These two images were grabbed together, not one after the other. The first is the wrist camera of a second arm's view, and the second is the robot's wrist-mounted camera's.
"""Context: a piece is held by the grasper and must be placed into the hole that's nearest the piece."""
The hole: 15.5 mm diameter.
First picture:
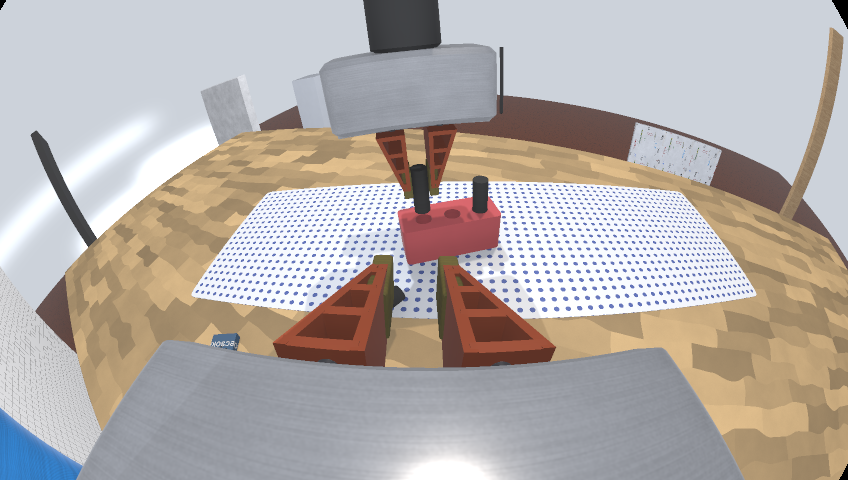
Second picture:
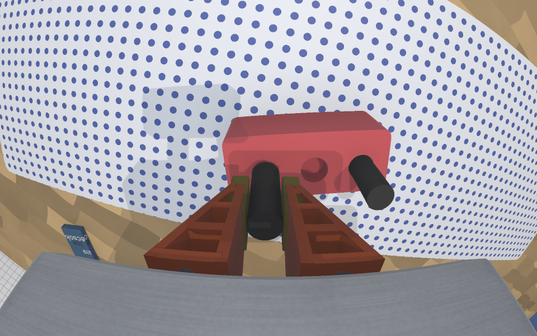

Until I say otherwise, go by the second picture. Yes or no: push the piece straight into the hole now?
No. Move the piece 4 mm further from the camera. Then guide it straight in.
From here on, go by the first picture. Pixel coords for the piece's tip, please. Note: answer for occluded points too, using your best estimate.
(422, 209)
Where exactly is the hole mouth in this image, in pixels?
(423, 219)
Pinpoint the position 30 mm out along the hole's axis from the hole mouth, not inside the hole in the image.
(420, 191)
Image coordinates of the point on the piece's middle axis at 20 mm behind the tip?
(420, 190)
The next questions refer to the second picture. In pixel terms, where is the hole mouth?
(265, 173)
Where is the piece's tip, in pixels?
(265, 174)
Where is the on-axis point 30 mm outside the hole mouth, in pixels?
(264, 204)
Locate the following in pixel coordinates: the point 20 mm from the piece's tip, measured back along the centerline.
(265, 195)
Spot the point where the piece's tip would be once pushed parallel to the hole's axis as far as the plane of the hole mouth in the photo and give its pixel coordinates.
(265, 167)
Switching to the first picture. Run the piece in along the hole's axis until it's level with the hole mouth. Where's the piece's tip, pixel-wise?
(423, 216)
